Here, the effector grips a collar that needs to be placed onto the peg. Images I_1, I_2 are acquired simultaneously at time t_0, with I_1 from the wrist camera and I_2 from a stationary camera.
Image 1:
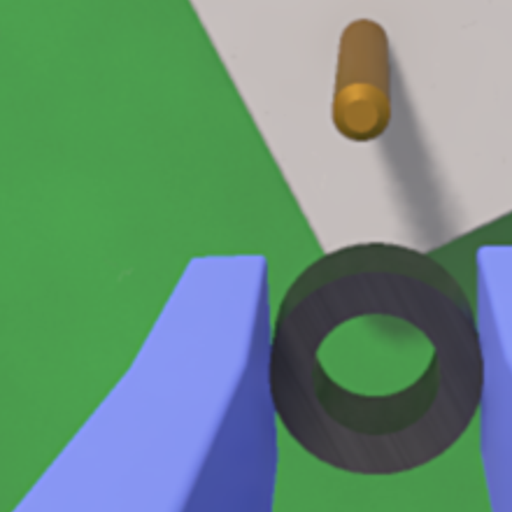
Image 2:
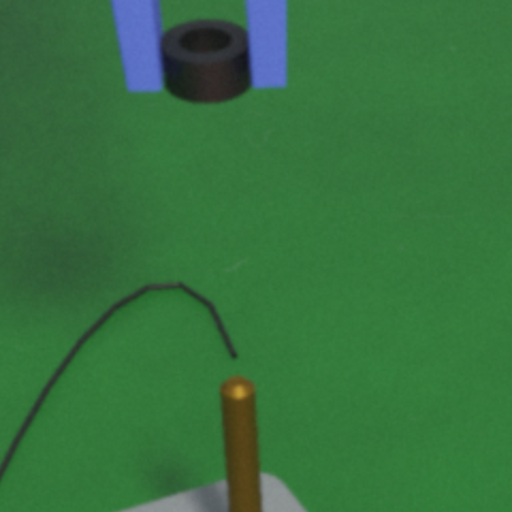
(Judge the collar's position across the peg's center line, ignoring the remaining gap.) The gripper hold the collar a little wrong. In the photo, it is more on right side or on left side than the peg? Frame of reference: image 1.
Right side
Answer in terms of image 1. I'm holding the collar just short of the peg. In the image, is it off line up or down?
down
